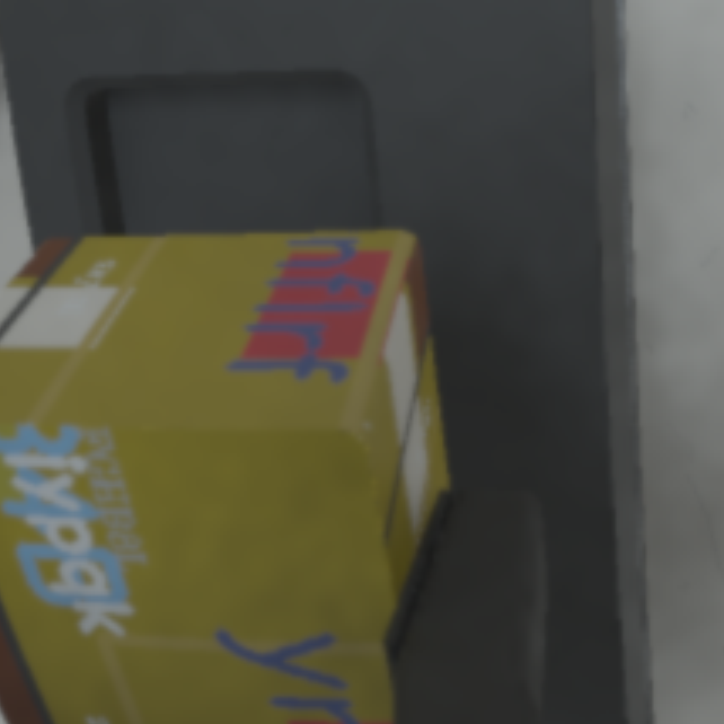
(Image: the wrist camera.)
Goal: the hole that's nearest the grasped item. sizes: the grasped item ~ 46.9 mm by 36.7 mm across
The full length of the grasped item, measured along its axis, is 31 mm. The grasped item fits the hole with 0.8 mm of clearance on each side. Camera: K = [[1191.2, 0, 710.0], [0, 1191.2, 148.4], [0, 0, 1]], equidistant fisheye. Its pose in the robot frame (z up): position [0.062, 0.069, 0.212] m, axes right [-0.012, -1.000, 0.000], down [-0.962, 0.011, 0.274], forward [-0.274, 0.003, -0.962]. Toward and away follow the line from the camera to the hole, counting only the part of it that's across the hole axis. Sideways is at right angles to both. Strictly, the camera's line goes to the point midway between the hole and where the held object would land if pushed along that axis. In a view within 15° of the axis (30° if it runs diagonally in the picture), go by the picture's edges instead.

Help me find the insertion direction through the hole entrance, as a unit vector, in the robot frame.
[0.00, 0.00, -1.00]
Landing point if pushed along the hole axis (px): (358, 306)
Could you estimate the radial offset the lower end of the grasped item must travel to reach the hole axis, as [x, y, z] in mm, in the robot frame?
[3.8, 16.7, 0.0]
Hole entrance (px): (231, 276)
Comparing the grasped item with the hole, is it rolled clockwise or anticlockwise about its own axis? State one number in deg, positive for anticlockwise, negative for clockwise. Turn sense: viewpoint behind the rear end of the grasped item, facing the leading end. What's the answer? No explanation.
-1
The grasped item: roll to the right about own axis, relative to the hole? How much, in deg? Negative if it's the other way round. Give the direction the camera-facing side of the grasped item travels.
+1
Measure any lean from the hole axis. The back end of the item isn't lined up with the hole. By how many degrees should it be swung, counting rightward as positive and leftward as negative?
-8°
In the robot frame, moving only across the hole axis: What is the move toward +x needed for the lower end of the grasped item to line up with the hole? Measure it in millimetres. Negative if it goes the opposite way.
+3.8
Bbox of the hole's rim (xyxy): [74, 85, 395, 450]
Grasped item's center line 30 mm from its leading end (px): (183, 670)
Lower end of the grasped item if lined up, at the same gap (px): (104, 411)
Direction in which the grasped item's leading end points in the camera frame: [-0.11, -0.35, 0.93]
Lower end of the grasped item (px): (260, 454)
